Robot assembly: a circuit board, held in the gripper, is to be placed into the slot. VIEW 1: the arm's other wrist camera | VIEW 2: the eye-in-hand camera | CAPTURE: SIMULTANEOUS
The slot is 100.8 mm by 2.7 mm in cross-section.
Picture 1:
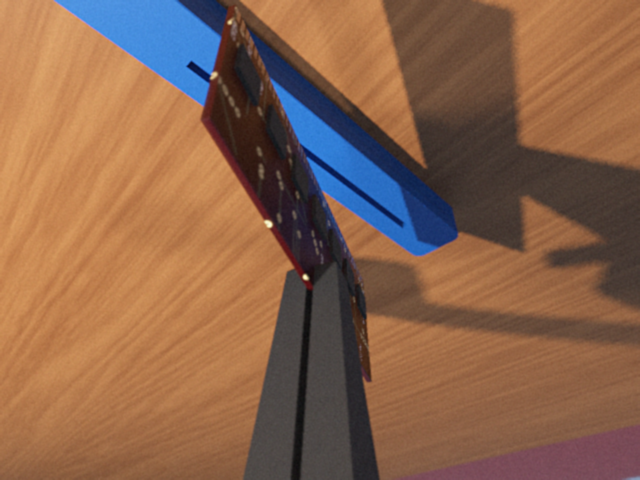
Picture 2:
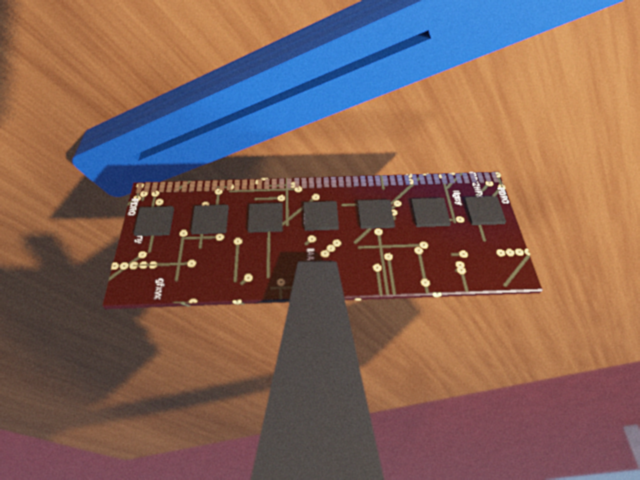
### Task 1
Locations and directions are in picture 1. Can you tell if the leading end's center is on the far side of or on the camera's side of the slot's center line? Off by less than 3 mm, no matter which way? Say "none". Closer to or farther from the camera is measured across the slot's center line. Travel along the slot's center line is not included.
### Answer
camera's side
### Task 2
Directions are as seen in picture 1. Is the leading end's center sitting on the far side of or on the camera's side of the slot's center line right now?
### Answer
camera's side
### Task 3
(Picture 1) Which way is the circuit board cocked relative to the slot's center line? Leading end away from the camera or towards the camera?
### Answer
away
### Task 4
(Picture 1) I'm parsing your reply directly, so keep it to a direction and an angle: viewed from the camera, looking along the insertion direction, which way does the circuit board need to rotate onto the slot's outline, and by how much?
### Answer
counterclockwise 26°
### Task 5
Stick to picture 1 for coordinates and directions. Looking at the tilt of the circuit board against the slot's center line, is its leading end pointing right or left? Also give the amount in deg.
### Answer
0 deg
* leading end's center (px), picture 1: [314, 180]
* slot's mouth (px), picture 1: [316, 159]
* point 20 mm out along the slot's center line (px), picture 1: [316, 204]
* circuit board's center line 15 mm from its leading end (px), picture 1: [314, 220]
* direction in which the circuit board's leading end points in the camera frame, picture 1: [-0.01, -0.77, 0.64]
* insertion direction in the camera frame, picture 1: [0.00, -0.80, 0.60]
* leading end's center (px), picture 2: [317, 178]
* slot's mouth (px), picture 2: [264, 103]
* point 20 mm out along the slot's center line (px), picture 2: [259, 149]
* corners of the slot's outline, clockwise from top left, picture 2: [135, 154], [422, 32], [425, 41], [141, 159]
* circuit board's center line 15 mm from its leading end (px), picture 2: [320, 221]
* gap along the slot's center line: 2.63 cm
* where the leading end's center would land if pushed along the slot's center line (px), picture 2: [317, 117]
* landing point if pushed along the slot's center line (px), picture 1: [314, 119]
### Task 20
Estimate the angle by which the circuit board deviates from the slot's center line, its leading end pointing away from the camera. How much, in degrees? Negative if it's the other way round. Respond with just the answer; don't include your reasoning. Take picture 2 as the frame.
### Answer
-1
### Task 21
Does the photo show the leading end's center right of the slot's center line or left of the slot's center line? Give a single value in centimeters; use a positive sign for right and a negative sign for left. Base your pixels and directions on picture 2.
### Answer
1.64
